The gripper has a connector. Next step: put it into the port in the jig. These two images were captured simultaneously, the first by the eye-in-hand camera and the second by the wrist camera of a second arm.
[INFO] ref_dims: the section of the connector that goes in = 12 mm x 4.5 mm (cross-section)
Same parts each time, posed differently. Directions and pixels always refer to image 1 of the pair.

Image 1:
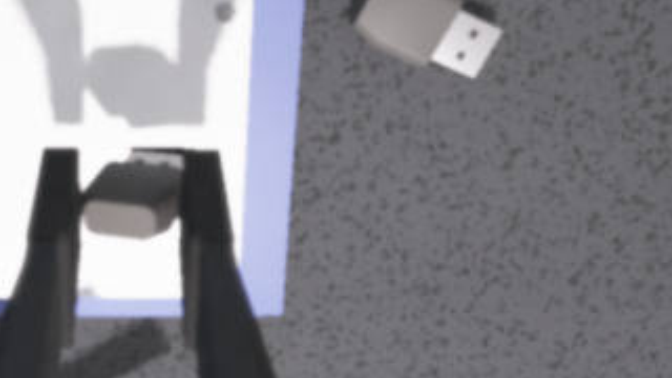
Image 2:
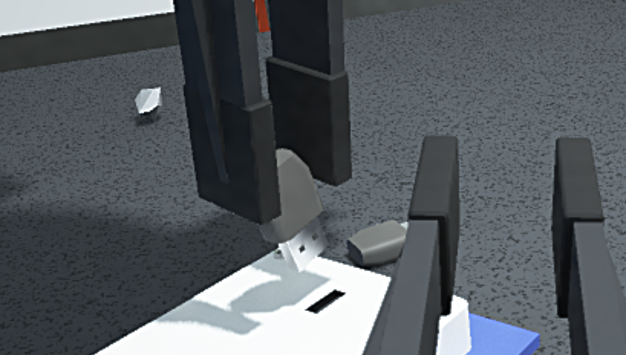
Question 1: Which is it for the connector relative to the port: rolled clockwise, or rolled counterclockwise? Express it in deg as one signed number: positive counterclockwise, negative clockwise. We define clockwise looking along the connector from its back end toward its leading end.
-1
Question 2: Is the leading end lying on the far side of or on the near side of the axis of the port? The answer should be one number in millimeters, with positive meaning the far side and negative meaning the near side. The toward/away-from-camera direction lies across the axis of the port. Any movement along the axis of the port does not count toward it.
-3.3
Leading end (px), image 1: (158, 163)
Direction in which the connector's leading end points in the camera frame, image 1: [0.27, -0.41, 0.87]

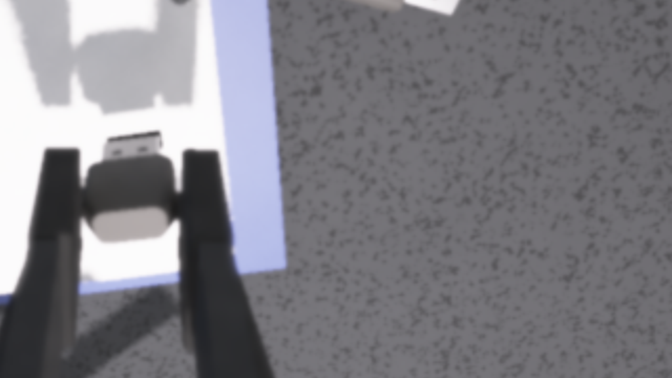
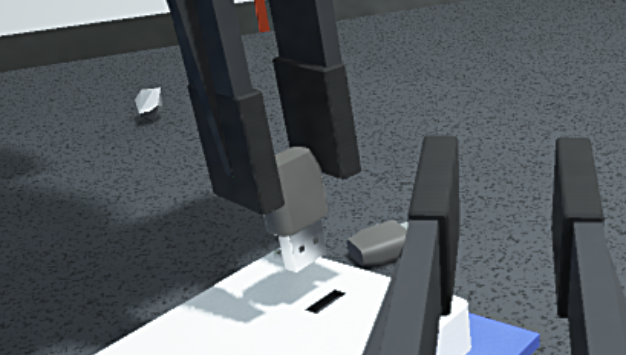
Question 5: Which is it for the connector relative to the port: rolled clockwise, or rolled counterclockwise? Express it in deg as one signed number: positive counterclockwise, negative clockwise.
-1
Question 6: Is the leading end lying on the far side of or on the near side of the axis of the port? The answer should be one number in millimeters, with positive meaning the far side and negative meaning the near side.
-4.6
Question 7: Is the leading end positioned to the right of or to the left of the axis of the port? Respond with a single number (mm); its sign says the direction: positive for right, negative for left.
-0.8
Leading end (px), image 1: (131, 148)
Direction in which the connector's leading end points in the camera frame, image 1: [0.02, -0.53, 0.85]

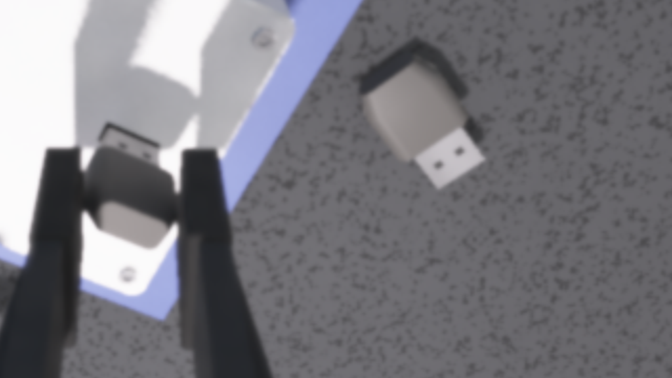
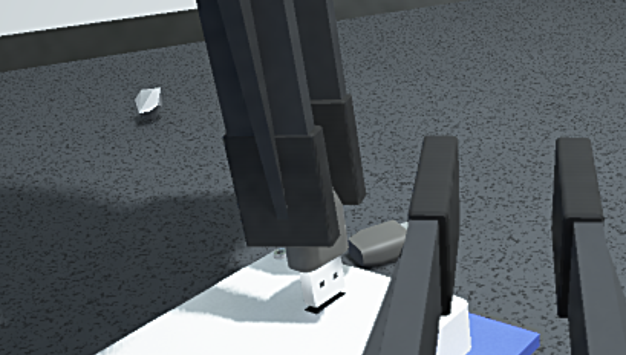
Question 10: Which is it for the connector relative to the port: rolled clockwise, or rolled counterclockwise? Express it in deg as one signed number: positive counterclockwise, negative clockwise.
0
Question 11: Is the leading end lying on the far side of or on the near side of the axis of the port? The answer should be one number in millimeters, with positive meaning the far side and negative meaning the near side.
0.1
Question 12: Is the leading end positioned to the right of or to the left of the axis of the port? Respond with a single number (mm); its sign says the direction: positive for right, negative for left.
0.2
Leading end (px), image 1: (130, 146)
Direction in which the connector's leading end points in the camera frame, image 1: [0.01, -0.55, 0.84]

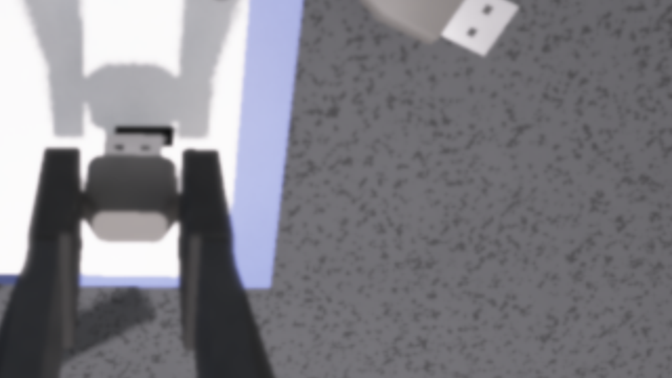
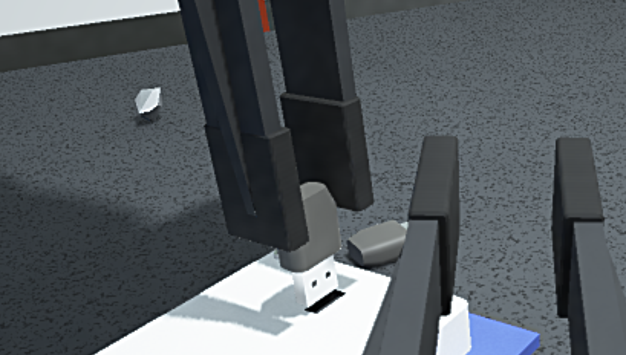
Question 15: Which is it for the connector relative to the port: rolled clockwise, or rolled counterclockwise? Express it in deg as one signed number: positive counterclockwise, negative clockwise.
0
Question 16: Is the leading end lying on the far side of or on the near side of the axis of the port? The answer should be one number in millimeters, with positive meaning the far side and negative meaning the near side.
-0.1
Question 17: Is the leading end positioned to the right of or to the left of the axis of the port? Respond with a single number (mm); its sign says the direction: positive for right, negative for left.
-2.4
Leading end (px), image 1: (133, 143)
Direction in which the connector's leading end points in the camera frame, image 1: [0.03, -0.57, 0.82]
